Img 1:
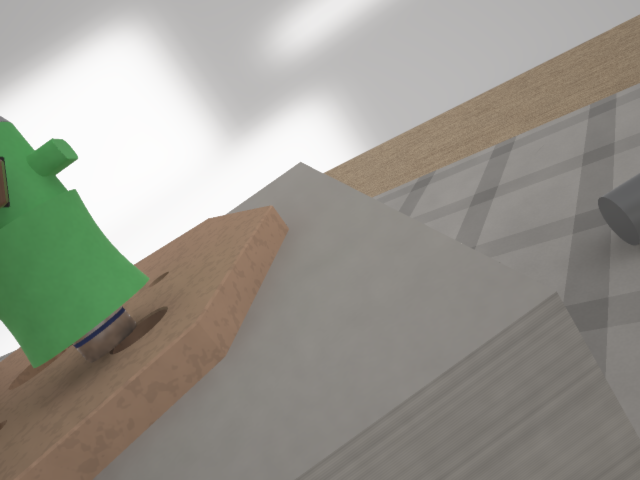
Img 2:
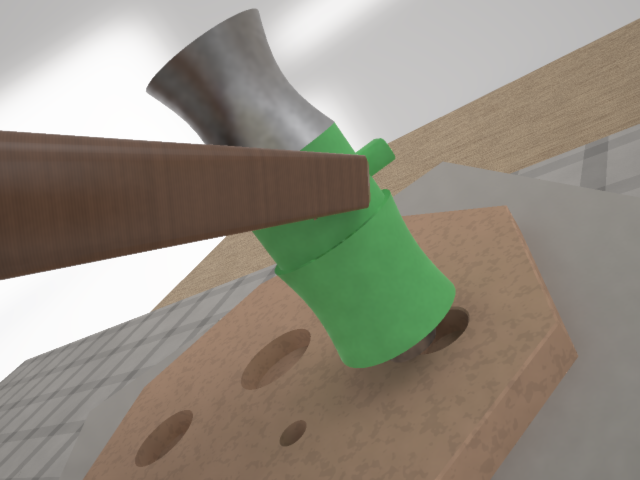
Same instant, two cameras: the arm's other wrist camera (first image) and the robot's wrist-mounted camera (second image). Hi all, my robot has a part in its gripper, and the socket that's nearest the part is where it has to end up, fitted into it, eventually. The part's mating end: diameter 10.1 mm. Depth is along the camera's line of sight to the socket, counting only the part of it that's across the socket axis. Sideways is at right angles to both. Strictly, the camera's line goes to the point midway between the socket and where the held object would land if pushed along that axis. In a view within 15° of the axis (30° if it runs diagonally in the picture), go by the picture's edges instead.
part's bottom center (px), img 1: (113, 343)
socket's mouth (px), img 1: (139, 329)
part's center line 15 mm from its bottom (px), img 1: (56, 277)
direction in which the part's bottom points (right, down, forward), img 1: [0.58, 0.79, 0.20]
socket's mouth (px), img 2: (437, 329)
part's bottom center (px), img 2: (412, 343)
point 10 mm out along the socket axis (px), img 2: (408, 286)
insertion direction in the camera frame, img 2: [0.55, 0.79, 0.28]
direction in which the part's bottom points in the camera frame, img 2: [0.58, 0.79, 0.20]
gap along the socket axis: 1 mm
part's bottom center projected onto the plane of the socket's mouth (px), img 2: (413, 345)
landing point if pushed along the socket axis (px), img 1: (115, 345)
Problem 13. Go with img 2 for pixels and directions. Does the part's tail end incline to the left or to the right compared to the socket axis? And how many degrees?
left, 1.5 degrees
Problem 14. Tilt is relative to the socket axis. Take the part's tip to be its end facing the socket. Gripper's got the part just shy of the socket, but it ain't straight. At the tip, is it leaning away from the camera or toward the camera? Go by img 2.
Toward
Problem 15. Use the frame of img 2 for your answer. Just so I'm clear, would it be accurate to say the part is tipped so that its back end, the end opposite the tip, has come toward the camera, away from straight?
No
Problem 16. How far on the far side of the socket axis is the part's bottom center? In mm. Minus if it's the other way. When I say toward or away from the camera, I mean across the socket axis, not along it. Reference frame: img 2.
0
